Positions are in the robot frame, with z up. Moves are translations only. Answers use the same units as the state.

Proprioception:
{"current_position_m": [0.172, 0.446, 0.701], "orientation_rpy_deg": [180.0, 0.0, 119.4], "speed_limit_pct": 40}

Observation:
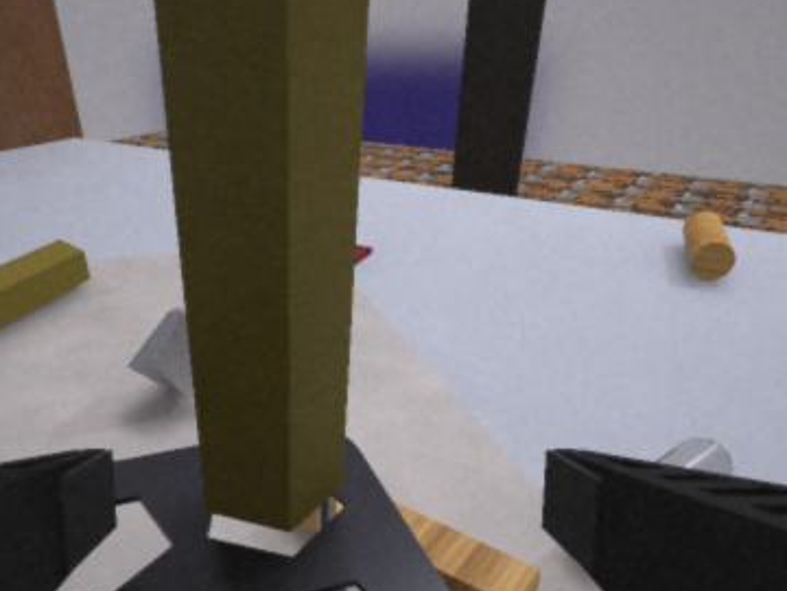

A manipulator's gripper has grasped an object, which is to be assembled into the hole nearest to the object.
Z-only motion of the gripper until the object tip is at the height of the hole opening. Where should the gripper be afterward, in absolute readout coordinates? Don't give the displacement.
[0.172, 0.446, 0.697]
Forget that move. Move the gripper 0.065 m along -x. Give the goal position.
[0.107, 0.446, 0.701]
